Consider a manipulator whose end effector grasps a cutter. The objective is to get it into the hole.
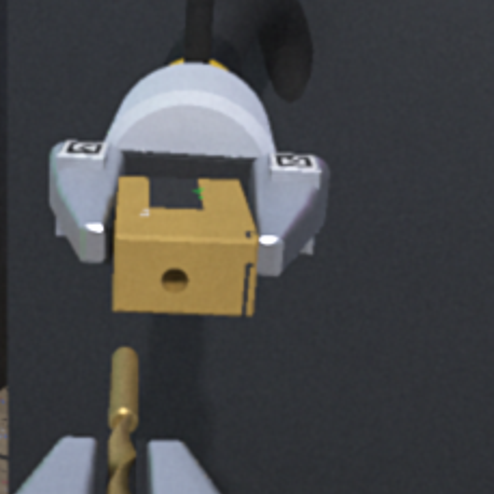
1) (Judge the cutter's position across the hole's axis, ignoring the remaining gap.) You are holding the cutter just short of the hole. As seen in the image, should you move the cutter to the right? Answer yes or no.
Yes
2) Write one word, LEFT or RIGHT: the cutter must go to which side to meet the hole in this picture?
RIGHT
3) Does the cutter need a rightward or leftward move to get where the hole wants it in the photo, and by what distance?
Rightward, 13.4 mm
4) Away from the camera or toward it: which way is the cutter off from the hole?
away
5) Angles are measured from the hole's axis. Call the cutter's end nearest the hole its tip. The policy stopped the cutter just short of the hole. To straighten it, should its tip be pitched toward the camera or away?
Its tip should be pitched toward the camera.
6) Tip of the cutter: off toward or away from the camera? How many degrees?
Away, 3°
